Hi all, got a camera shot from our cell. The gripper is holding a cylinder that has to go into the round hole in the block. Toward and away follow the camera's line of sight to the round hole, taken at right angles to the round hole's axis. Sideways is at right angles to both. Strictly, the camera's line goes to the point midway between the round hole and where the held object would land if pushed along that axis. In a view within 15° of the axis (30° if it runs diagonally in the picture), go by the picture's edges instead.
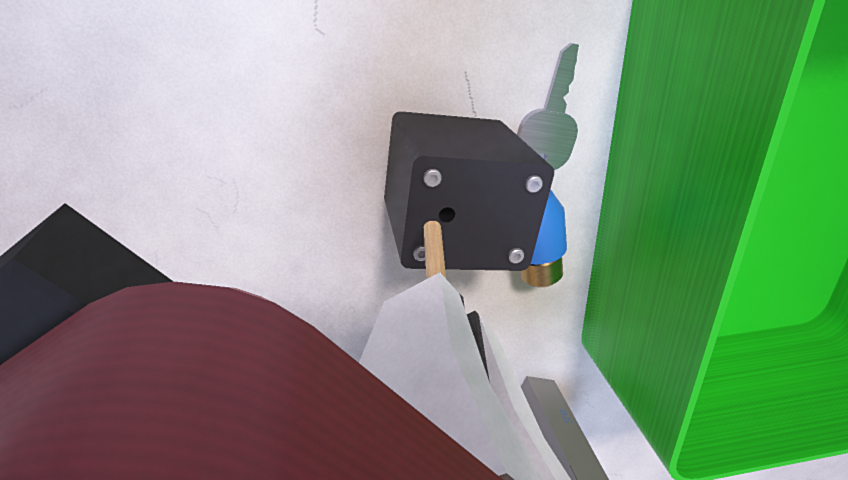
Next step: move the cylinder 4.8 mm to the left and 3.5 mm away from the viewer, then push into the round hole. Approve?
No. That move goes the wrong way. Tilt the cylinder's back end 11 deg to the right and 5 deg toward the viewer, pivoting on its tip. Move the cylinder 4.8 mm to the right and 3.5 mm away from the viewer. Then slide it straight in.

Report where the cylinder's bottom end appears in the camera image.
x=432, y=227

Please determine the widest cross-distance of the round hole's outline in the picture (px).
17

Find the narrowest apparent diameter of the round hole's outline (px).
15

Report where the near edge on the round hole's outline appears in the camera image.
x=443, y=208

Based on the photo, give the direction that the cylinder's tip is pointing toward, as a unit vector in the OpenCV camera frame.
[-0.03, -0.62, 0.79]

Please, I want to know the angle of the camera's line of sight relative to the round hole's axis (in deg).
29

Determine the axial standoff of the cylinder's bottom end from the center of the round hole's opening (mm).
9.2

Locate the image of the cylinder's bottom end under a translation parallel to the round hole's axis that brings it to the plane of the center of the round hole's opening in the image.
x=425, y=212
